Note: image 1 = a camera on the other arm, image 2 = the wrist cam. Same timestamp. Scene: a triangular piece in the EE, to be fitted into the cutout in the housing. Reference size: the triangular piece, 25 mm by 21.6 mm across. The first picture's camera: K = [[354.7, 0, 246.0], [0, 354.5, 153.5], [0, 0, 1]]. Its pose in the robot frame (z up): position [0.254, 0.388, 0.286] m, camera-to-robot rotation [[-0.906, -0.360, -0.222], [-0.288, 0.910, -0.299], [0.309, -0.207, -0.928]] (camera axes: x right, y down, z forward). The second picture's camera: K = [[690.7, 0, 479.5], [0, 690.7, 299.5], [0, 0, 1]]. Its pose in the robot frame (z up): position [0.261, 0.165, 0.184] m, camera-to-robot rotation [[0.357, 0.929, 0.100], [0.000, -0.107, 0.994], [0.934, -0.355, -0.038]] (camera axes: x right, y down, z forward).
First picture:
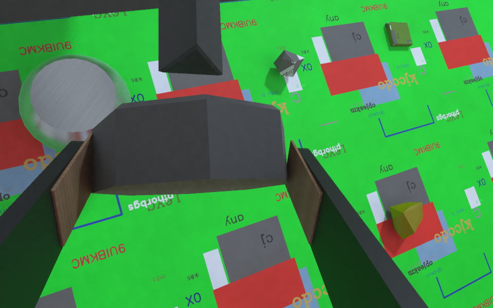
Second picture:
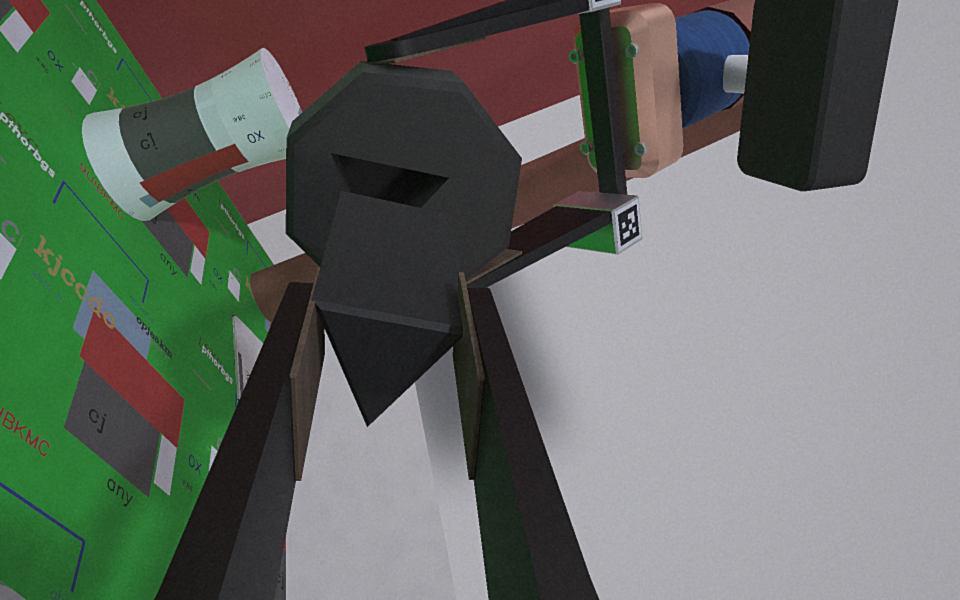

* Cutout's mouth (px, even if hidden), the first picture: (197, 126)
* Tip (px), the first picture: (193, 66)
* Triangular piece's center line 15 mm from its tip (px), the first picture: (192, 30)
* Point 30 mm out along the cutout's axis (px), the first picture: (193, 48)
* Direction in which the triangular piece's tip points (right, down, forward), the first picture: [0.06, 0.97, -0.23]
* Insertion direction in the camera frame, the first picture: [0.06, 0.99, -0.15]
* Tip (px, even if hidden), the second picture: (390, 230)
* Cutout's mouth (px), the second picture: (384, 198)
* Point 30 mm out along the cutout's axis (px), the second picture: (391, 239)
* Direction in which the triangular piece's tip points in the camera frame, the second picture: [-0.10, -0.44, 0.89]
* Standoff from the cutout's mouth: 22.8 mm
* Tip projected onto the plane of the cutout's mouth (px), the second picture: (385, 200)
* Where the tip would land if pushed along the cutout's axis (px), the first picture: (195, 126)
